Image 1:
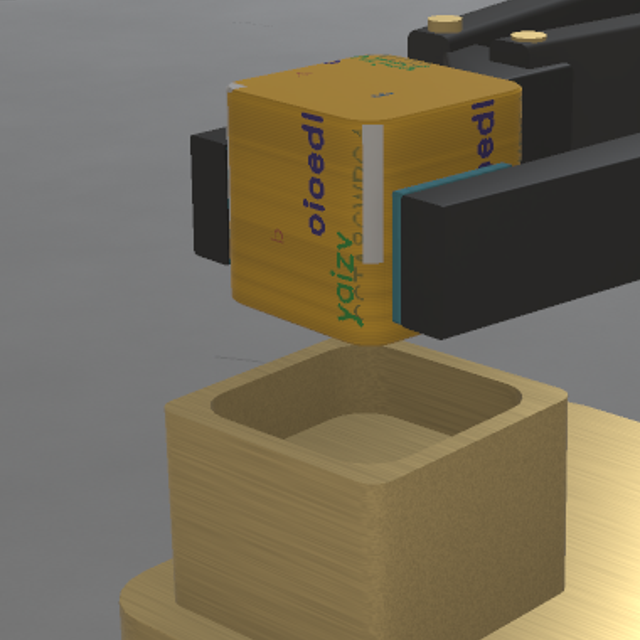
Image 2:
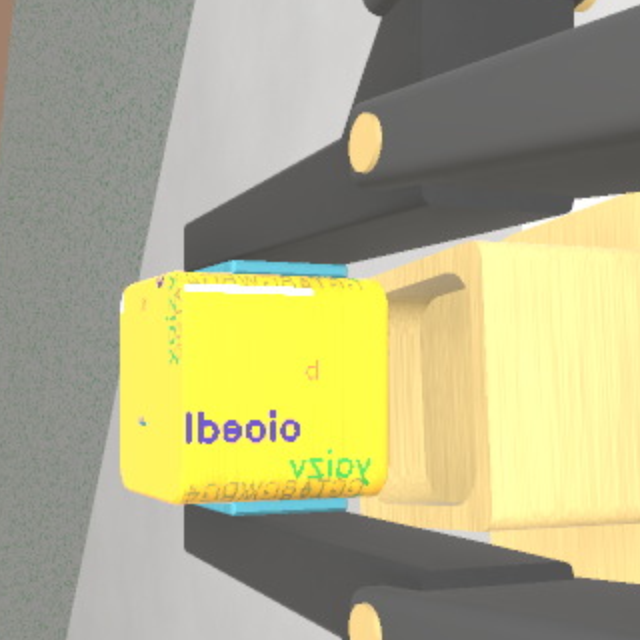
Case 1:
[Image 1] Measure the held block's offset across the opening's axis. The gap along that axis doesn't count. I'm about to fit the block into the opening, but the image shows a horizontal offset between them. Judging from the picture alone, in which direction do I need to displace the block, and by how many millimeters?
Left, 1.1 mm.
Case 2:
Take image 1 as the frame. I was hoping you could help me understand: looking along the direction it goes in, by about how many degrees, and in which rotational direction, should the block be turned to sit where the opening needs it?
4° counterclockwise
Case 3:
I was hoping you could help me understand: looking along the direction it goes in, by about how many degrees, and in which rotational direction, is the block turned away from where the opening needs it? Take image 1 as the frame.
4° clockwise
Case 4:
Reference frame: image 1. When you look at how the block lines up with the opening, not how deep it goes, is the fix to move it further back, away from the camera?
No
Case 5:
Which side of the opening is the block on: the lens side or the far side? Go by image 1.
the far side
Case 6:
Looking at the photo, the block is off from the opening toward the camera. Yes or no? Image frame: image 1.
No
